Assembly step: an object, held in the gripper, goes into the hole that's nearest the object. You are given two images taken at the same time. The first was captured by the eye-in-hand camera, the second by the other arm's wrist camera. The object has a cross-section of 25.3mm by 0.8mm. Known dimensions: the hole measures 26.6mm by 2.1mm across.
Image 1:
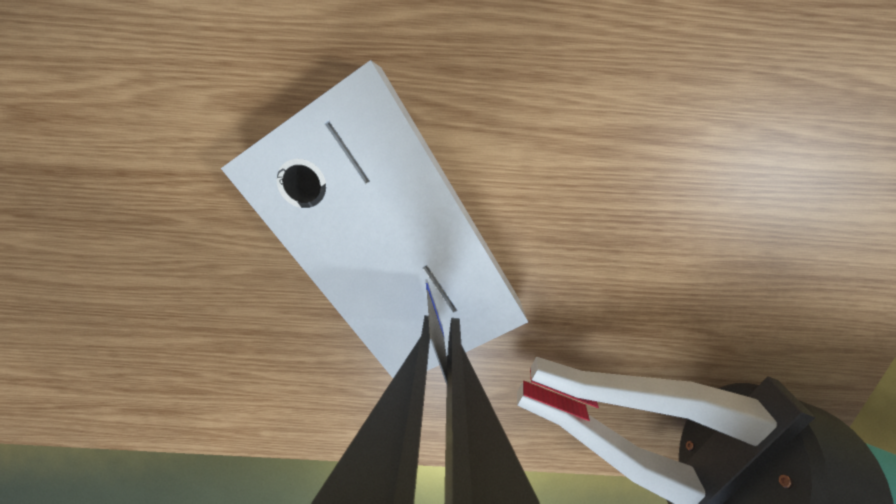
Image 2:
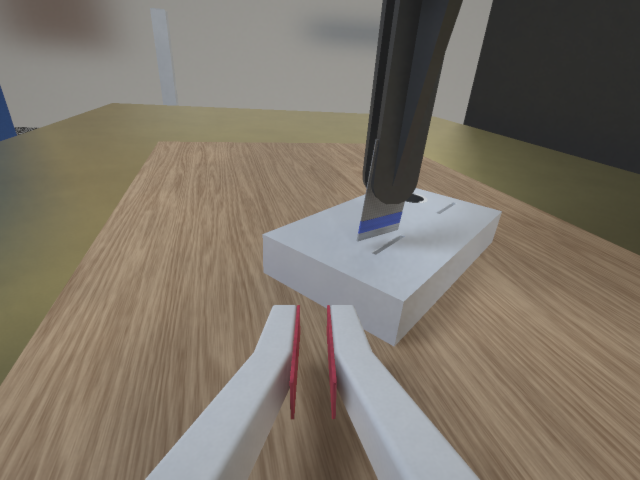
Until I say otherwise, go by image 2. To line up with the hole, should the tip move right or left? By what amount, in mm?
5.6 mm right

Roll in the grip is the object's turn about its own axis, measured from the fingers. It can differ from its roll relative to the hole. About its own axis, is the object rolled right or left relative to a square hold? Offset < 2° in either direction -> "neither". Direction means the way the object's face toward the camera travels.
right

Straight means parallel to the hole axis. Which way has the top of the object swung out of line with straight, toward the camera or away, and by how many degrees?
Toward the camera, 4°

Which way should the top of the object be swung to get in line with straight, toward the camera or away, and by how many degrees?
Away from the camera, 4°

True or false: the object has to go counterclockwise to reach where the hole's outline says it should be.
True.

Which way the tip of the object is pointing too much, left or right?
It points too much to the left.

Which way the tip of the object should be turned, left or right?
It should be turned to the right.
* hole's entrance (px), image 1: (440, 289)
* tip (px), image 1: (434, 303)
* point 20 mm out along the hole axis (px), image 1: (439, 312)
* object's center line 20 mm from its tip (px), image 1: (437, 328)
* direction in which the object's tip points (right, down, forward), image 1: [-0.08, -0.36, 0.93]
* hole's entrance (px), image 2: (389, 244)
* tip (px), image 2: (378, 235)
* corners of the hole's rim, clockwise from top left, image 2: (371, 252), (400, 234), (404, 236), (375, 254)
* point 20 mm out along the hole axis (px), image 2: (395, 203)
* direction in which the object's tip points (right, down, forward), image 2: [-0.11, 0.84, 0.53]
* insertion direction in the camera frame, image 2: [-0.06, 0.89, 0.46]
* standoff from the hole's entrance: 3.8 mm
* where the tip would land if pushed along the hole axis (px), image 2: (376, 242)
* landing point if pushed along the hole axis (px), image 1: (434, 299)
